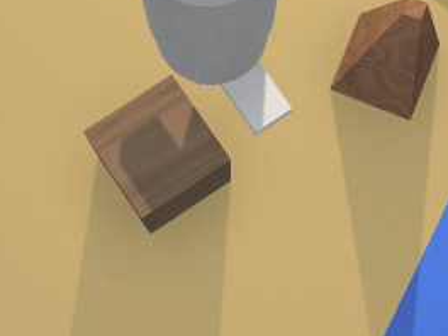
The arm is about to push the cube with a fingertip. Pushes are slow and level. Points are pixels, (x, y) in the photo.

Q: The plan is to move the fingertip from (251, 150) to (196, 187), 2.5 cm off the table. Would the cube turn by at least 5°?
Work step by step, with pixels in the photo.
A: In the photo, it goes mostly left.
The center of mass is at (160, 157).
The push's line passes below the center of mass.
Pushing left, below the center of mass, turns it clockwise.
Answer: Yes.
